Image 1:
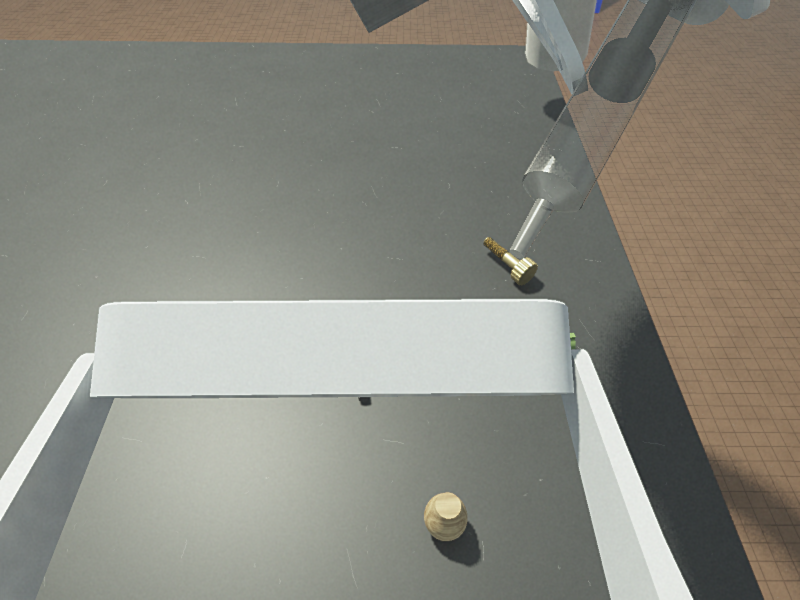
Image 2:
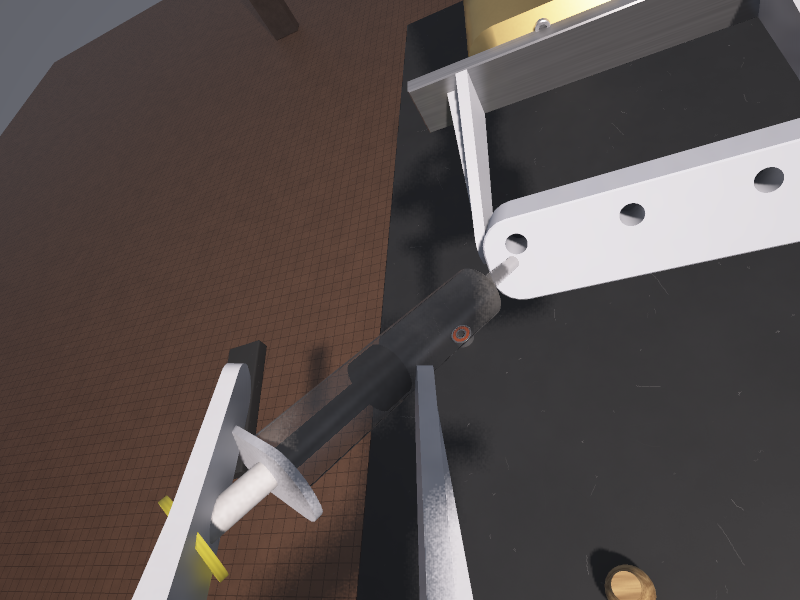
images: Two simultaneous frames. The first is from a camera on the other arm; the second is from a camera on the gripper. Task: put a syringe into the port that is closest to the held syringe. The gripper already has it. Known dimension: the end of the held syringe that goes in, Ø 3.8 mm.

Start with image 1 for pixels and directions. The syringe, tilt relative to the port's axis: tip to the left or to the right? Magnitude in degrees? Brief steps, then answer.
Tip at [516, 254]
50 mm back along its center line: [628, 60]
If it were straight, that would be at [504, 25]
The difference has a component of 125.4 px to the right
At about 5.02 px/mm, that's 125.4 / 5.02 = 25.0 mm
Its rear end leans asin(25.0 / 50) = 30° that way, so its tip points to the left
=> 30° left

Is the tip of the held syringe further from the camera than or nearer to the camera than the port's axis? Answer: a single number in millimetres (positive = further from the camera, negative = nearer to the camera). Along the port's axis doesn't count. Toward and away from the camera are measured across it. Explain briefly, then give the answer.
Image 1: tip at [516, 254], port at [519, 306]
Image 2: tip at [513, 261], port at [516, 244]
Let g be the gap along the axis, d the offset away from image 1's camera, and s the offset to the right in image 1
s ≈ 0.1 mm
In image 1 it looks 10.1 mm out along the axis: 0.98 g - 0.18 d = 10.1
In image 2 it looks 4.2 mm out along the axis: 0.37 g + 0.92 d + 0.16 s = 4.2
Solving: g = 10.4 mm, d = 0.4 mm
=> 0.4

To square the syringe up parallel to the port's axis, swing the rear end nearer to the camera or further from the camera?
nearer
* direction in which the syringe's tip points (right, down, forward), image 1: [-0.51, 0.83, -0.20]
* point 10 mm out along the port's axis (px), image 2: [514, 259]
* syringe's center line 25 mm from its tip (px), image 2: [449, 317]
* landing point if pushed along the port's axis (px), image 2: [516, 245]
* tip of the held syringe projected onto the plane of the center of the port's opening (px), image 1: [519, 307]
